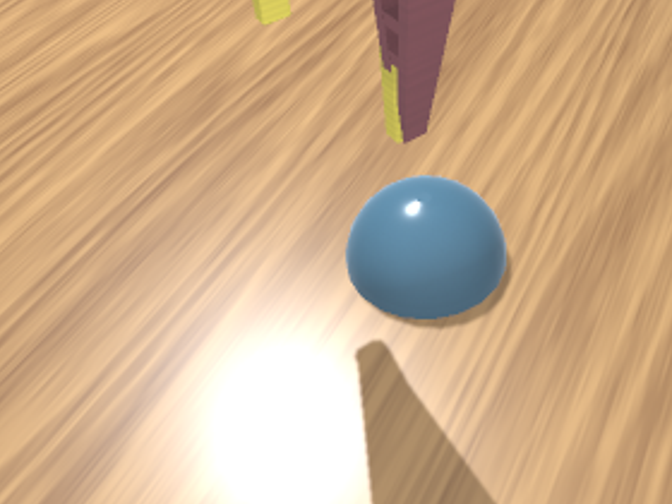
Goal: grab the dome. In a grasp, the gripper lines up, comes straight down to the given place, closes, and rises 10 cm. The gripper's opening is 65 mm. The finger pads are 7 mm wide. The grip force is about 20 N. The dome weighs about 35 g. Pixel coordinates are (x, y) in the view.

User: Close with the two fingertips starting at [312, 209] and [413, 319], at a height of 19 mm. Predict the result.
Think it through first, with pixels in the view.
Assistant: Way in: clear.
Between the pads: nothing. They close 2 mm to the side of it.
Answer: The fingers miss it, and close on air.
